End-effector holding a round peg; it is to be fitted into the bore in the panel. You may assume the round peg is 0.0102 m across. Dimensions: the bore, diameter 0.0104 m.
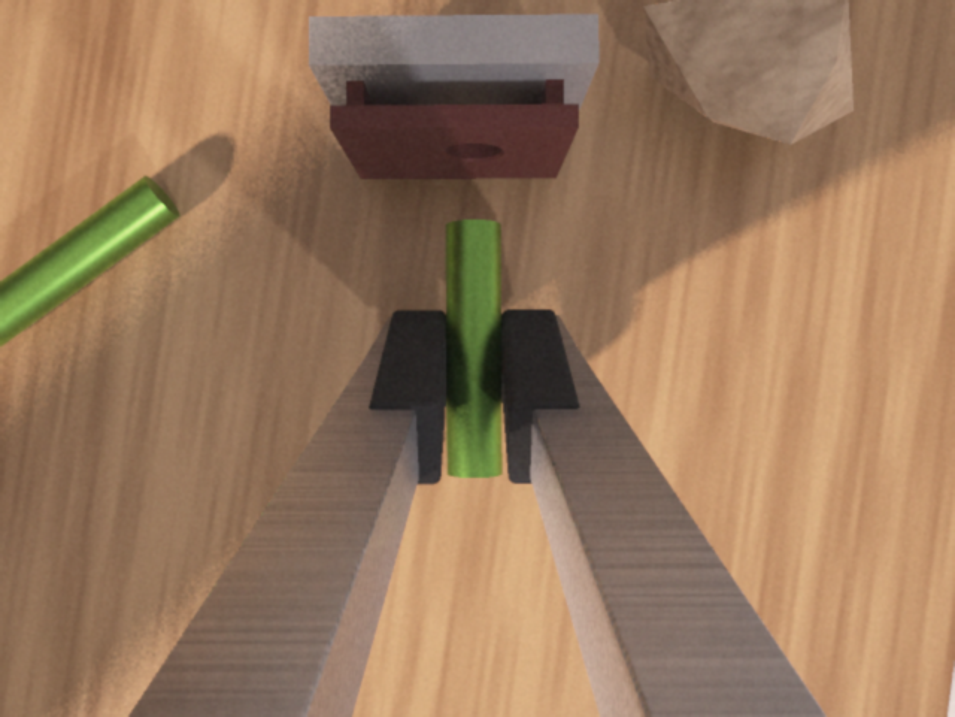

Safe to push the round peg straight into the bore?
No. Move the round peg 0.8 mm toward the camera. Then push it straight in.
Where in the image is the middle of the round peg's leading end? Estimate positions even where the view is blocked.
(473, 225)
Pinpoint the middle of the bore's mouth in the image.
(472, 153)
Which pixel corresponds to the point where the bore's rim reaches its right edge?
(501, 152)
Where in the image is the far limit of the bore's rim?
(473, 161)
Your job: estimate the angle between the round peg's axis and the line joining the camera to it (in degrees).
79
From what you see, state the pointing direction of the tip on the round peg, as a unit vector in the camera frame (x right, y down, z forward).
[-0.01, -1.00, 0.02]
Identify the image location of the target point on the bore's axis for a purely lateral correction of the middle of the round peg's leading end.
(473, 224)
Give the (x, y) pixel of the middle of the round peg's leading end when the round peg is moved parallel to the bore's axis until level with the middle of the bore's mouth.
(472, 154)
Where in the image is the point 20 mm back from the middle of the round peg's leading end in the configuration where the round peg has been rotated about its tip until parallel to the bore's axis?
(473, 334)
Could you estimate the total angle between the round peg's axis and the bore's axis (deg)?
0
